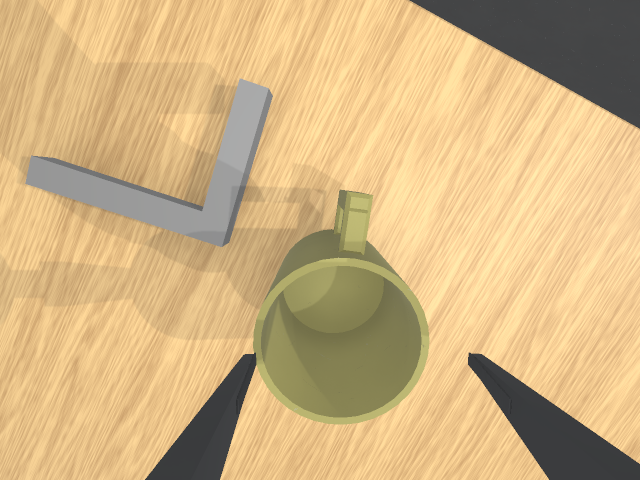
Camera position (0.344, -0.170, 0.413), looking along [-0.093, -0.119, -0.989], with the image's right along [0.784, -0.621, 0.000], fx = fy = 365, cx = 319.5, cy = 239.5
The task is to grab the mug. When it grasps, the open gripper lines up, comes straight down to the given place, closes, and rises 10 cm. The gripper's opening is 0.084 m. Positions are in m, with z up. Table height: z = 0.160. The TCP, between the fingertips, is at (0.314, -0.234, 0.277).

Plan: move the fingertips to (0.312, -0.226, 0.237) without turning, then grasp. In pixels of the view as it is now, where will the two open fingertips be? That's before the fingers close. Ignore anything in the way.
(255, 312) and (423, 312)

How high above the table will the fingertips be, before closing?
0.077 m

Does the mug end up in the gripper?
Yes
